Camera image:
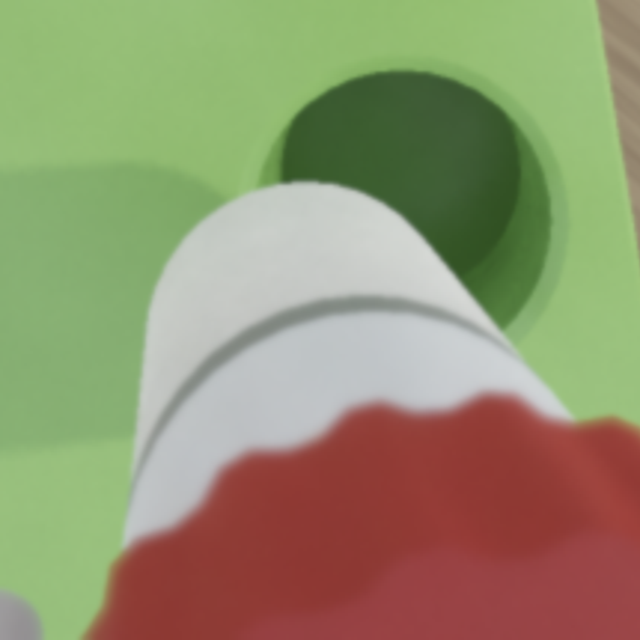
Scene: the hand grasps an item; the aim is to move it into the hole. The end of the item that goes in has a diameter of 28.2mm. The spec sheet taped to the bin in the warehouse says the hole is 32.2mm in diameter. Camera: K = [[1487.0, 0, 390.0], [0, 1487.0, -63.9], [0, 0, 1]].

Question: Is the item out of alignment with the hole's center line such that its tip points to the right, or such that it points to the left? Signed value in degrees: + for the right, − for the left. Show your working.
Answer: Tip at (301, 334)
50 mm back along its center line: (367, 550)
If it were straight, that would be at (246, 537)
The difference has a component of 119.6 px to the right
At about 17.09 px/mm, that's 119.6 / 17.09 = 7.0 mm
Its back end leans asin(7.0 / 50) = 8° that way, so its tip points to the left
Answer: -8
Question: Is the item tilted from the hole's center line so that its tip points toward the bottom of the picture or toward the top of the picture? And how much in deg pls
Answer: 1° up
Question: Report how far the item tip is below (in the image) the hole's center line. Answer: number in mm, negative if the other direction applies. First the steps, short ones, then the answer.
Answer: Tip at (301, 334), hole at (402, 222)
Gap along the axis ≈ 21.0 mm
Pushed straight in, it lands at (314, 287)
Its miss has a component of 65.2 px toward the bottom of the picture
Scale that way ≈ 9.48 px/mm
Offset = 65.2 / 9.48 = 6.9 mm
Answer: 6.9
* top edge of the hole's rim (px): (402, 70)
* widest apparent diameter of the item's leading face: 280 px
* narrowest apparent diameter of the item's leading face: 268 px
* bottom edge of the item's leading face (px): (301, 472)
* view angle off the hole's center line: 9°
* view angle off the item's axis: 15°
